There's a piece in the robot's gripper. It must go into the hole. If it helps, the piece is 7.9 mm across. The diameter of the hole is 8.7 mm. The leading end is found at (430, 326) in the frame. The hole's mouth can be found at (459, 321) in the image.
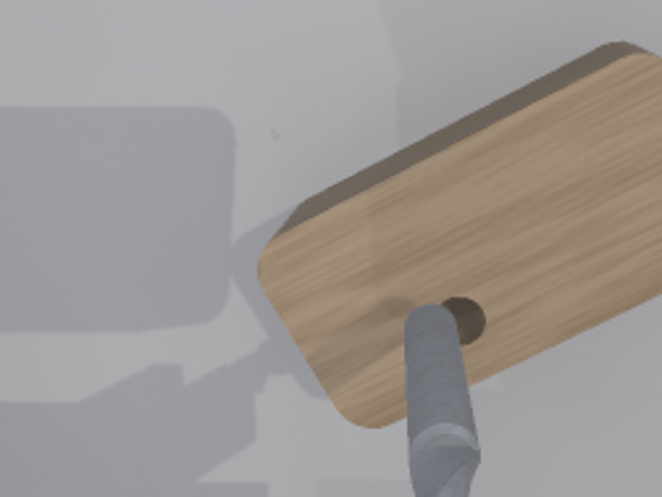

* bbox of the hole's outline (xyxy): [433, 296, 485, 345]
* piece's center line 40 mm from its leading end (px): (447, 477)
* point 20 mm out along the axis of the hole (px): (454, 377)
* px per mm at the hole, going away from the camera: 5.7
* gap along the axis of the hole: 11.6 mm
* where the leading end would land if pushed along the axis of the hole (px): (435, 298)
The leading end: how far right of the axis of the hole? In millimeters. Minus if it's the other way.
-4.4
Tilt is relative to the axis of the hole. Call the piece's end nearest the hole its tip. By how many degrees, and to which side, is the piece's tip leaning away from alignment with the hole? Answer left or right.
6 degrees, left
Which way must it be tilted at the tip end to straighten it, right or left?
right
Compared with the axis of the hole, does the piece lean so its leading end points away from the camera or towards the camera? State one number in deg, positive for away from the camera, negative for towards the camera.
1
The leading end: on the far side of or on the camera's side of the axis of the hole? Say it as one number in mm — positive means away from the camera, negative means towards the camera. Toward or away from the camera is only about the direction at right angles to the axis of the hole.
-3.5
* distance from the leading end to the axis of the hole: 5.7 mm
